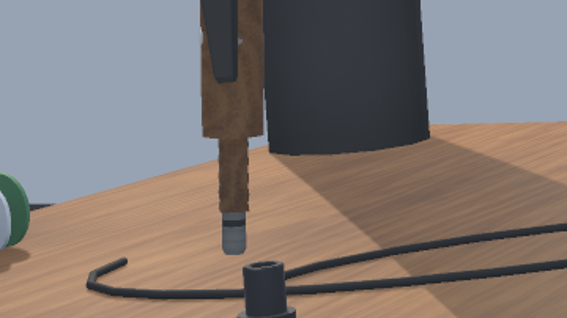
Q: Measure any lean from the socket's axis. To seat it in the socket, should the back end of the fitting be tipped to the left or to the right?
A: left
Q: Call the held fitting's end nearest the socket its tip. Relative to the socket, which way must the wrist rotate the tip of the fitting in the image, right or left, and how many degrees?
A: Right, 3 degrees
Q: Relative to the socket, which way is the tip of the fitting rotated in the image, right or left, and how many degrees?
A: Left, 3 degrees
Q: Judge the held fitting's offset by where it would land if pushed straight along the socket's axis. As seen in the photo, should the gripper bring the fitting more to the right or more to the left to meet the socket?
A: It should bring it more to the right.
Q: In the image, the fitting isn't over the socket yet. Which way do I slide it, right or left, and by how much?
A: Right, 6 mm
